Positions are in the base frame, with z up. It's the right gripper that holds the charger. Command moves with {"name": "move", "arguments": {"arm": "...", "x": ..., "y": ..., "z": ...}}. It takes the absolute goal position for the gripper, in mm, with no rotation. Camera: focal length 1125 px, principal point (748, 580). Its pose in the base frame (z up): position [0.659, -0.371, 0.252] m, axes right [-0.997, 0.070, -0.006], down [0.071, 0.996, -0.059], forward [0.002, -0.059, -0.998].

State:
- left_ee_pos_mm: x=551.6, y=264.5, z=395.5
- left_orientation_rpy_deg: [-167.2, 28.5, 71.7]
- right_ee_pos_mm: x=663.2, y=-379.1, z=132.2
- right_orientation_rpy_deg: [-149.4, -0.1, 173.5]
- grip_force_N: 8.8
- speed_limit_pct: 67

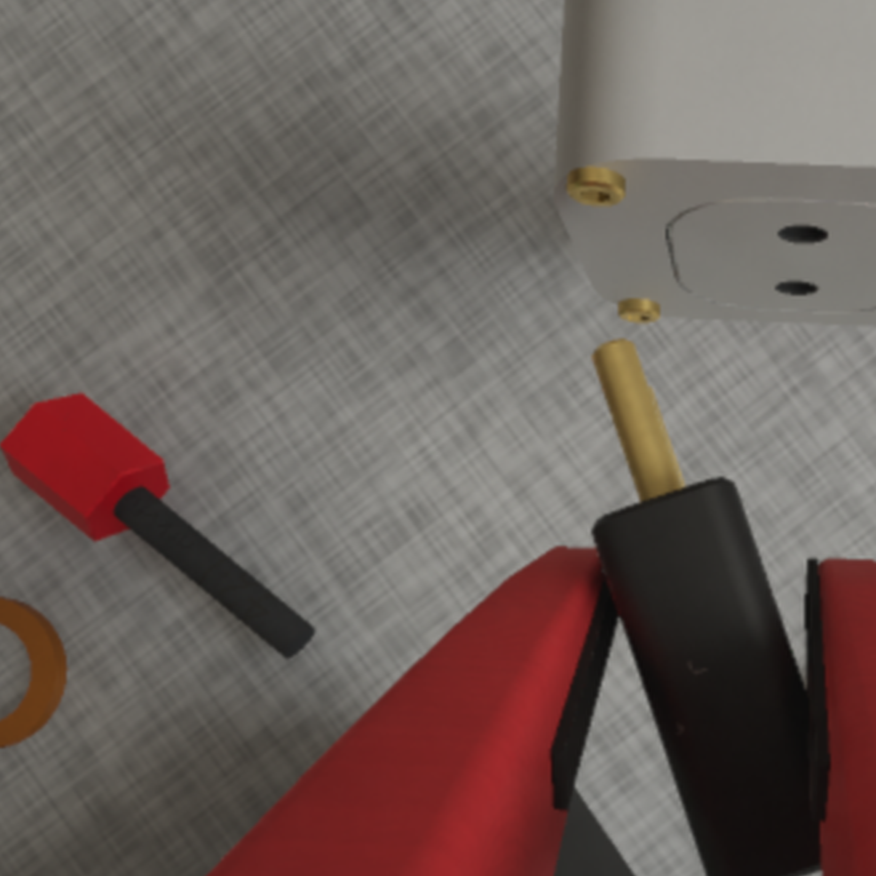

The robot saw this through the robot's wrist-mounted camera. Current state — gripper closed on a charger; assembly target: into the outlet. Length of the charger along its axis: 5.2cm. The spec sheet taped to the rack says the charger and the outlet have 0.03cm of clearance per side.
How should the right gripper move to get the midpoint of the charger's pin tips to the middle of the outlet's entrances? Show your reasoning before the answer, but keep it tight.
Now at x=663.2, y=-379.1, z=132.2
Move by x=-20.5, y=-15.8, z=-16.9
x: 663.2 - 20.5 = 642.7
y: -379.1 - 15.8 = -394.9
z: 132.2 - 16.9 = 115.3
Answer: {"name": "move", "arguments": {"arm": "right", "x": 642.7, "y": -394.9, "z": 115.3}}
